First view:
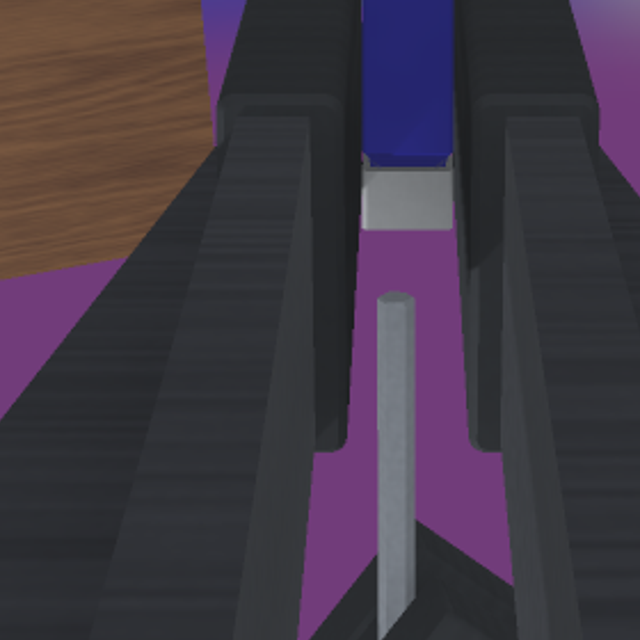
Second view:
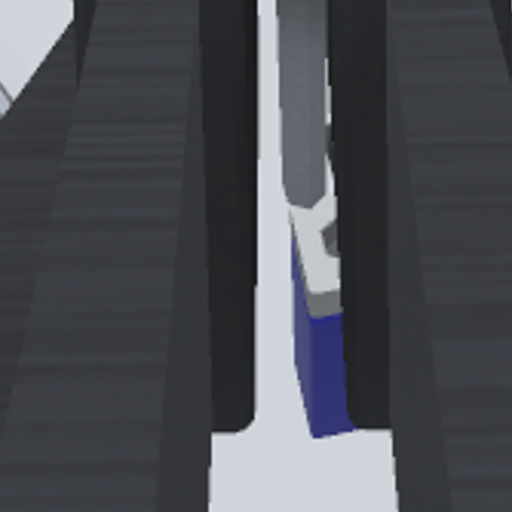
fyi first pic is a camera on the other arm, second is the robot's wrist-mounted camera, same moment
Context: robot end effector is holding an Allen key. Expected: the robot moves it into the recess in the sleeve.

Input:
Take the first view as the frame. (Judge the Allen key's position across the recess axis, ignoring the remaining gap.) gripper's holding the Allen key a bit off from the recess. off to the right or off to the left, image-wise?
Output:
to the left
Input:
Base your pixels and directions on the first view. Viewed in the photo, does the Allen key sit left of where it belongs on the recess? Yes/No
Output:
Yes
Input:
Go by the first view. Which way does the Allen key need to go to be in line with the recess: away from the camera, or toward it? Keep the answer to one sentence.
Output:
It needs to go toward the camera.
